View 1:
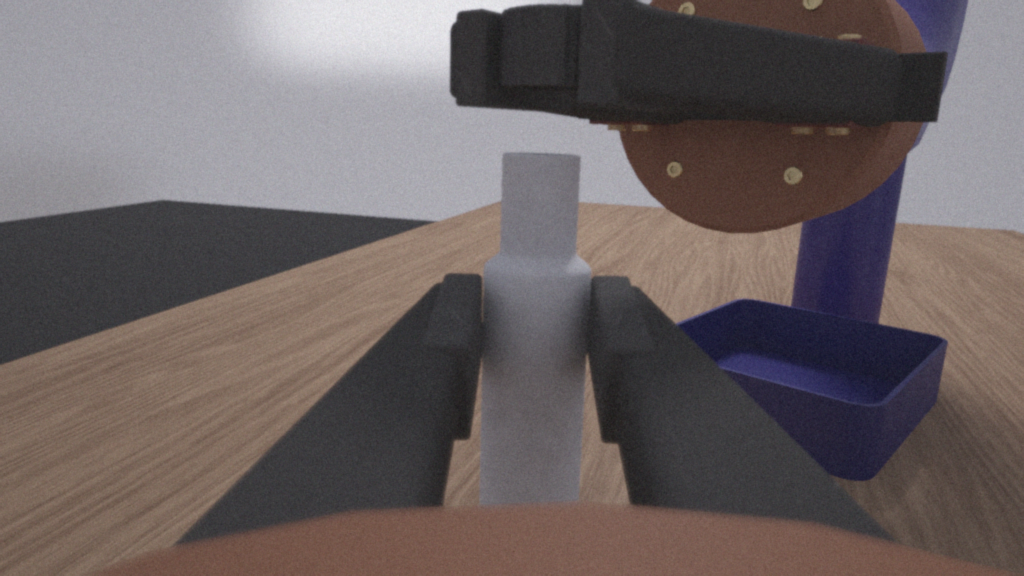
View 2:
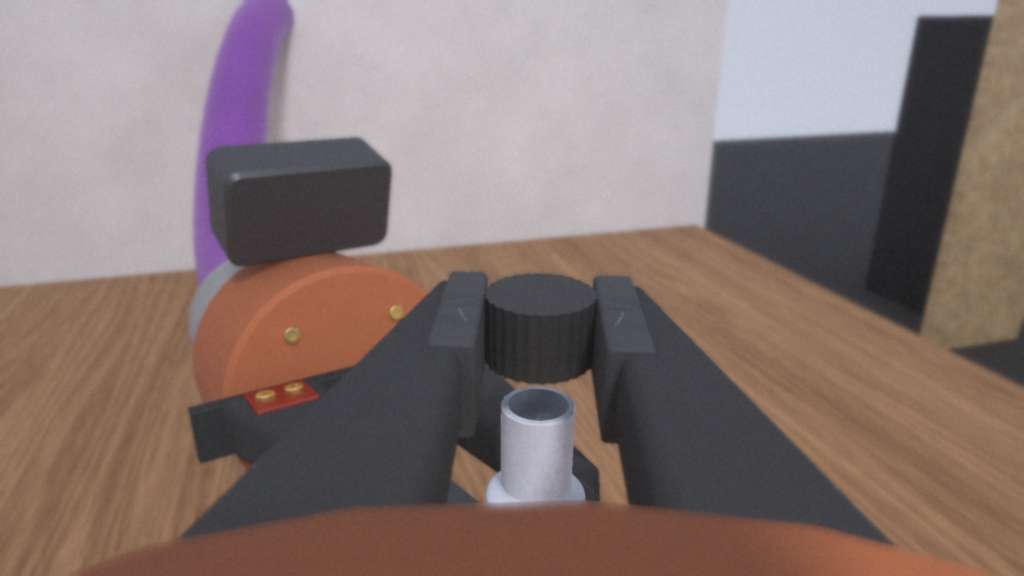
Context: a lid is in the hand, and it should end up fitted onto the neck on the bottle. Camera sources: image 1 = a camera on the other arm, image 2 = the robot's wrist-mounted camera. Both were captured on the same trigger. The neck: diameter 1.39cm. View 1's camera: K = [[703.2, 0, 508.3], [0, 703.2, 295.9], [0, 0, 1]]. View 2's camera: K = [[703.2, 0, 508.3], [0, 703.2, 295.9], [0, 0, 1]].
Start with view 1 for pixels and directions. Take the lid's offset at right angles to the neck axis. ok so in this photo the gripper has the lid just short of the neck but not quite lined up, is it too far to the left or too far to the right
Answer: too far to the right
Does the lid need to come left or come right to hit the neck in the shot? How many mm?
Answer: Left, 2 mm
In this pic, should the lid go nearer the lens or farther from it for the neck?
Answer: Nearer
